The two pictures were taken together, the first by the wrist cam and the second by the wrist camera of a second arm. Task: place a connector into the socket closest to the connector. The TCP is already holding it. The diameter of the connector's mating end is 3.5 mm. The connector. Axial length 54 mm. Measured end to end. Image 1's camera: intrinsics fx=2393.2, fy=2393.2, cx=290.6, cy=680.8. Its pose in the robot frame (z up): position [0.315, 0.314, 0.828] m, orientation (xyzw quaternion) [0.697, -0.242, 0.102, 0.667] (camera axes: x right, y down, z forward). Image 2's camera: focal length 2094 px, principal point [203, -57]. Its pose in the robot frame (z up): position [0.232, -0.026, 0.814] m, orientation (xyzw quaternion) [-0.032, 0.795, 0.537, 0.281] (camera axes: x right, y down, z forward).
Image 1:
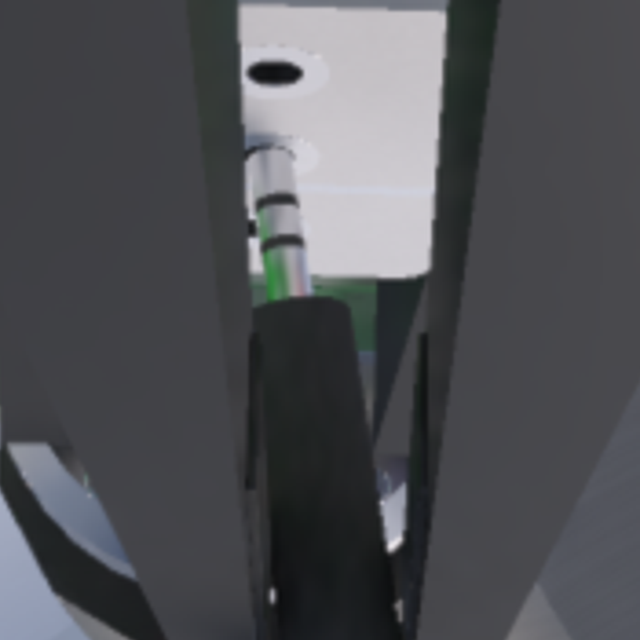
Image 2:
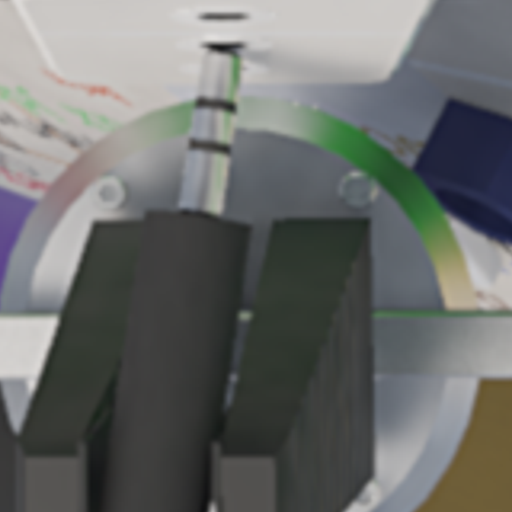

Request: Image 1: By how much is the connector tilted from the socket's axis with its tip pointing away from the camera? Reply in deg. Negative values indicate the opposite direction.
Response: 0.7
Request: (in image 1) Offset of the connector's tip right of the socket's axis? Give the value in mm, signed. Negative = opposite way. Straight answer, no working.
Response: 0
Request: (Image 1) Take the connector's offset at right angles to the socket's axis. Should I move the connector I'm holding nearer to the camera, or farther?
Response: I should move it farther.
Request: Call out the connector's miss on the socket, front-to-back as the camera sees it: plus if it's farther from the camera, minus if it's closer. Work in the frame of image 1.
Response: -1 mm
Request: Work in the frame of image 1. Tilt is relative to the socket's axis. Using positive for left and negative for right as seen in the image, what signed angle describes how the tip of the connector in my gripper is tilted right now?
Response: 8.8°
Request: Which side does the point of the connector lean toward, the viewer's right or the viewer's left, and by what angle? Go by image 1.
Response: The viewer's left, 8.8°
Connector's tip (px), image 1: [268, 153]
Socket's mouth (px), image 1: [268, 156]
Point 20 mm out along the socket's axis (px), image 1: [263, 397]
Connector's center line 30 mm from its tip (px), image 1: [323, 516]
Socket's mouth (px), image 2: [224, 44]
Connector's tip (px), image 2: [224, 51]
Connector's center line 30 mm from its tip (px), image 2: [169, 414]
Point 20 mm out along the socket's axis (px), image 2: [225, 288]
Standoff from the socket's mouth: 0 mm
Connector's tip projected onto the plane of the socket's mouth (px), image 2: [224, 47]
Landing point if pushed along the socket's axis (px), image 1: [268, 149]
